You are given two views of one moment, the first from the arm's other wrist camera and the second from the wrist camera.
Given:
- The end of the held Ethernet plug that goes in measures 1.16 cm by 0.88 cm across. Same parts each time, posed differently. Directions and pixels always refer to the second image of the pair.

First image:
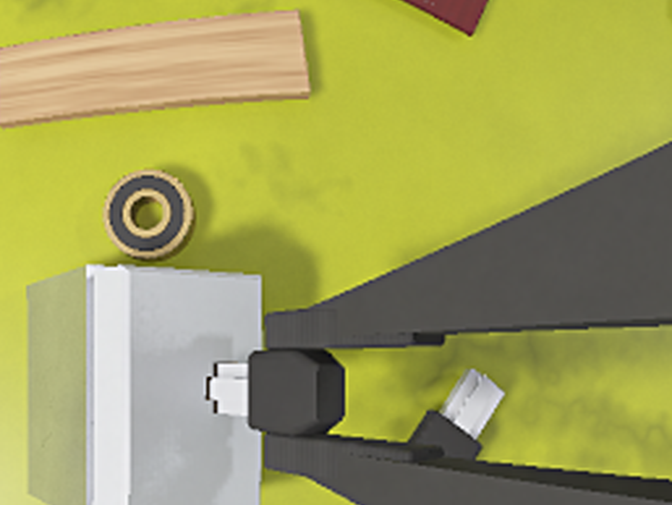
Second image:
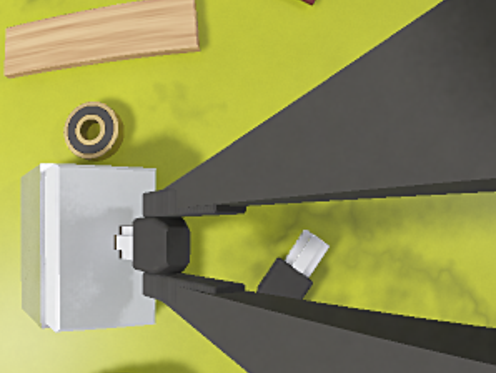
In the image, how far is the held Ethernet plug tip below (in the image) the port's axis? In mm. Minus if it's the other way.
0.1
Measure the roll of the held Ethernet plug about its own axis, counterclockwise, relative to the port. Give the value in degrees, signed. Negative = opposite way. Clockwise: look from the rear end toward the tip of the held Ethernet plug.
0
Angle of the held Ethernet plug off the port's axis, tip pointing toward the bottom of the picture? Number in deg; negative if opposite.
0

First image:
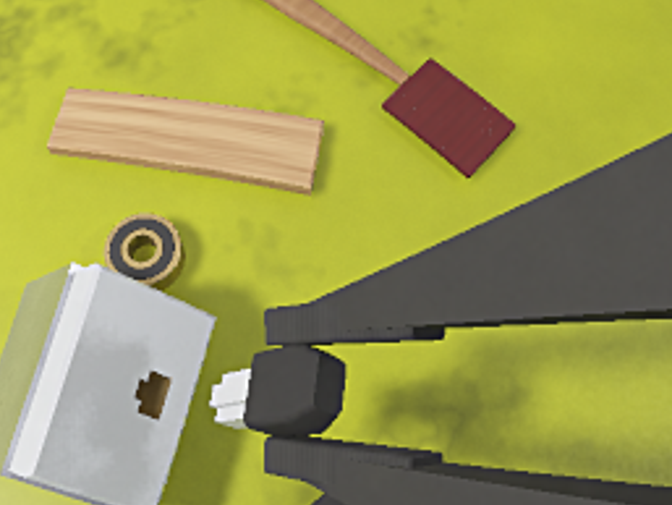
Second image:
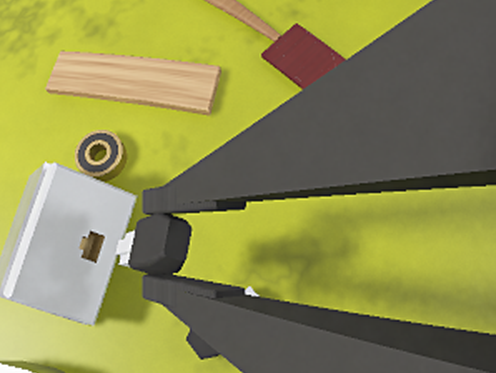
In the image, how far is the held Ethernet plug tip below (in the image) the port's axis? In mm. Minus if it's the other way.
0.9
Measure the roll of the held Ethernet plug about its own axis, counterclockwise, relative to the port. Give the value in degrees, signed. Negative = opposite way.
4
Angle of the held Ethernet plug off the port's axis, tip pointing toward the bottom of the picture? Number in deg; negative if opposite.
7
